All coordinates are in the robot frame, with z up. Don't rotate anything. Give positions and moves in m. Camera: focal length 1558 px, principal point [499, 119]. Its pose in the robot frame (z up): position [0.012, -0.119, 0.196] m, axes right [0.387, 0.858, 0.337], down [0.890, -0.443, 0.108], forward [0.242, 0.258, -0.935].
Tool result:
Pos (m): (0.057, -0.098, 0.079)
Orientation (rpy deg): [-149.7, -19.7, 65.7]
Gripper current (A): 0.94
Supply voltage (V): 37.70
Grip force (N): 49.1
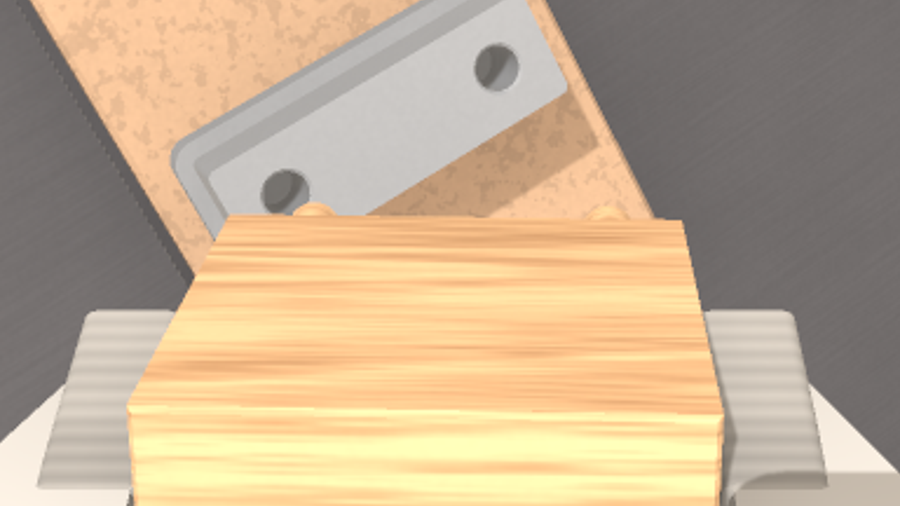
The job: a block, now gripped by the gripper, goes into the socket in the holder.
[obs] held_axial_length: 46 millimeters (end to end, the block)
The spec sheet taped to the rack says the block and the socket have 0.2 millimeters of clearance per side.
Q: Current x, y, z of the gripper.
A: (0.057, -0.098, 0.079)
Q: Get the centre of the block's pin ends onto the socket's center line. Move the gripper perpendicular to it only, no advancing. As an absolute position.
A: (0.052, -0.095, 0.079)
